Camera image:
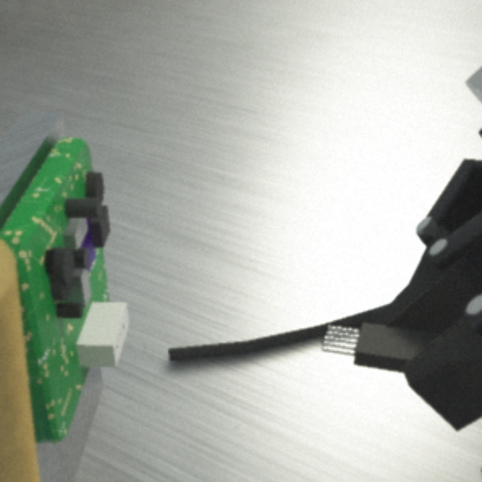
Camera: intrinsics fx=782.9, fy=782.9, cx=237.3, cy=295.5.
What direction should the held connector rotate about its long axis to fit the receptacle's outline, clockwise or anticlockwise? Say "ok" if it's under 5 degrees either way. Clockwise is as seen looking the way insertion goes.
anticlockwise
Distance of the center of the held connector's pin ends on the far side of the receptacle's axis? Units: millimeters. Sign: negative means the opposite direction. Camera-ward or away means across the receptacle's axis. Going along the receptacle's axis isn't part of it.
-1.4
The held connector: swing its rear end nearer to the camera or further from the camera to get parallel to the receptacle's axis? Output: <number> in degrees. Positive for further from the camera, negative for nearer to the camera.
9
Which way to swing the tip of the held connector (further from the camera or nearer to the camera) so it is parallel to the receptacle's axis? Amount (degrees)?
9 degrees nearer
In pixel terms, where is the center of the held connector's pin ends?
(325, 338)
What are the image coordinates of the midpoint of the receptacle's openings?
(121, 334)
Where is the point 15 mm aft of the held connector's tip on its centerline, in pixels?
(394, 349)
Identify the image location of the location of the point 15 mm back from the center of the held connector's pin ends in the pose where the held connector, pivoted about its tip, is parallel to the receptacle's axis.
(394, 340)
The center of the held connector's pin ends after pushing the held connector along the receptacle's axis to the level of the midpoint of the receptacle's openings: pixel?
(120, 334)
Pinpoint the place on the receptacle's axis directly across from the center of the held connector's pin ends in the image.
(324, 338)
